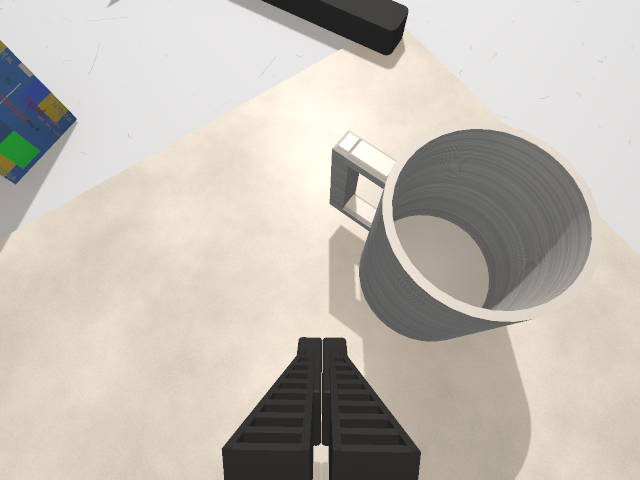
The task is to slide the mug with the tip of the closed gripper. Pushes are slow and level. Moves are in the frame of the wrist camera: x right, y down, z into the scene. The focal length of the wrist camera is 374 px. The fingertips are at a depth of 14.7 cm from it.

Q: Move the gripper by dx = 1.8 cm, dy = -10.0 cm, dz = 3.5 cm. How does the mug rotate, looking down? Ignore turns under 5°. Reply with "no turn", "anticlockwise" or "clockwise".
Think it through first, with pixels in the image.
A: The push goes from (322, 360) to (359, 131).
In the image, it goes mostly up.
The center of mass is at (435, 246). Projected to the push's height, it's at (448, 231).
The push's line passes left of the center of mass.
Pushing up, left of the center of mass, turns it clockwise.
Answer: clockwise
